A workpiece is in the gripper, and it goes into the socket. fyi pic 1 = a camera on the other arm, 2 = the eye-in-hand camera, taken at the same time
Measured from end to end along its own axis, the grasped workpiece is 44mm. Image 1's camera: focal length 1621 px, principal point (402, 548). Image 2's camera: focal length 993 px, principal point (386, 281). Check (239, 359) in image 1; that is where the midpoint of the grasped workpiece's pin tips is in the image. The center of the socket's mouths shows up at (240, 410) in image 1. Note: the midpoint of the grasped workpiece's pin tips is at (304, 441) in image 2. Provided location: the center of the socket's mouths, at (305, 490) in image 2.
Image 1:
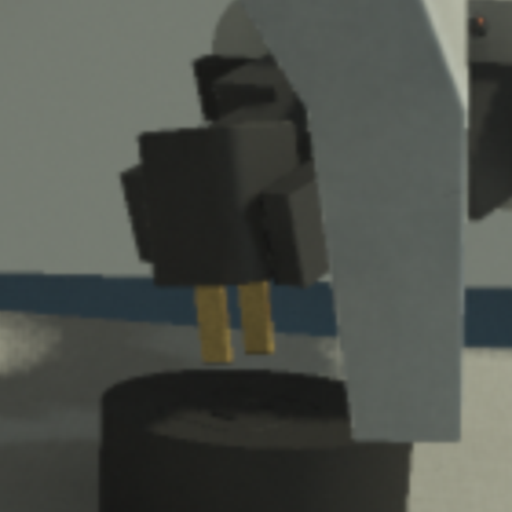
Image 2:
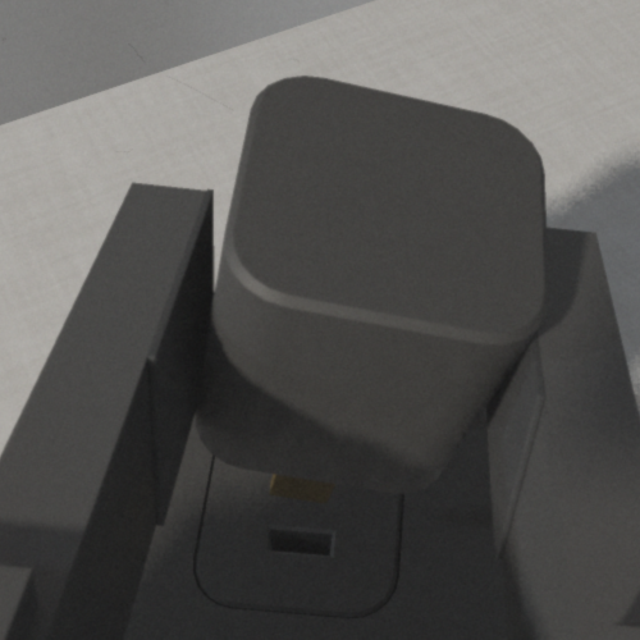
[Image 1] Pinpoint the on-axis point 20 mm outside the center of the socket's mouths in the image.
(245, 309)

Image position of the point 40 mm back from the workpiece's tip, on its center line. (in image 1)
(217, 148)

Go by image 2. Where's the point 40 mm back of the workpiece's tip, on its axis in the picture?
(386, 226)

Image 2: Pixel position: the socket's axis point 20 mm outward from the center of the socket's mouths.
(302, 411)

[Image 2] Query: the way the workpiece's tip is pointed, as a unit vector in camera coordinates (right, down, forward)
[-0.23, 0.56, 0.80]

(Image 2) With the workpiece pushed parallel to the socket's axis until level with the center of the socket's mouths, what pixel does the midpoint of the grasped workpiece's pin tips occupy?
(306, 479)

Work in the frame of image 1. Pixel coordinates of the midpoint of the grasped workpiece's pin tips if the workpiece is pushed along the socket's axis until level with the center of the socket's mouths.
(236, 411)

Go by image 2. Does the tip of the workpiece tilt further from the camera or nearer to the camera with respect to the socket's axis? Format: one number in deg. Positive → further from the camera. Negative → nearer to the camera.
1.0

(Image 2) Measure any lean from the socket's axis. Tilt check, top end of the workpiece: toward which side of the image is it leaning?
Right

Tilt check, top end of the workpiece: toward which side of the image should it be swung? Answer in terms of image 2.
Left

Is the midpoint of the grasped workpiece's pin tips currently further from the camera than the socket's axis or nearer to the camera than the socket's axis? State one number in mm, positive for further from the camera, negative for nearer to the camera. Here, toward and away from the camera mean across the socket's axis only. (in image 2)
1.3

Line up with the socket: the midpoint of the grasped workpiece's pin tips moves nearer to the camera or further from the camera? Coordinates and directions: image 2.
nearer
